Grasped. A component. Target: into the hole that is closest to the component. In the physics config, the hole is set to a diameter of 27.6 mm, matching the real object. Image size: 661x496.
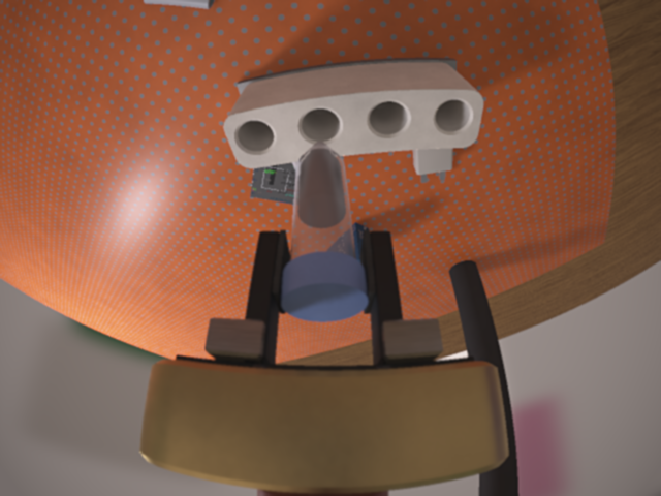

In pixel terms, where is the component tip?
[320, 145]
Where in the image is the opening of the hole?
[320, 126]
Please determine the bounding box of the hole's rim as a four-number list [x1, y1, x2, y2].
[301, 109, 340, 143]
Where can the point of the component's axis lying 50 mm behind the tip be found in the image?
[321, 199]
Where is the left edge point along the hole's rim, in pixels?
[300, 126]
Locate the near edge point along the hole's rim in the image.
[320, 109]
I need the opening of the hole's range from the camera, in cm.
20.8 cm
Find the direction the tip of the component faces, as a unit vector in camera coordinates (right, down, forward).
[-0.04, -0.79, 0.61]
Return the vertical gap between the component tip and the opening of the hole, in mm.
28 mm
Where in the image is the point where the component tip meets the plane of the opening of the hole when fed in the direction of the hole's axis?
[320, 124]
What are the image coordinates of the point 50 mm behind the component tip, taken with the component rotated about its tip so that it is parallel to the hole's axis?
[319, 200]
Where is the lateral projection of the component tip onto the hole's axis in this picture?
[320, 148]
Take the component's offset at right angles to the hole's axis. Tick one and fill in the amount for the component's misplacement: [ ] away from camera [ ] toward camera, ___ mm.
Toward camera, 2 mm
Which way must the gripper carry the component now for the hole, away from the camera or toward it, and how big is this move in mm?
Away from the camera, 2 mm.
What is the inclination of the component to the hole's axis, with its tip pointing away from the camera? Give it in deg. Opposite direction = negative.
1
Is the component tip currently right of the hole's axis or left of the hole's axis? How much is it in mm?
0 mm
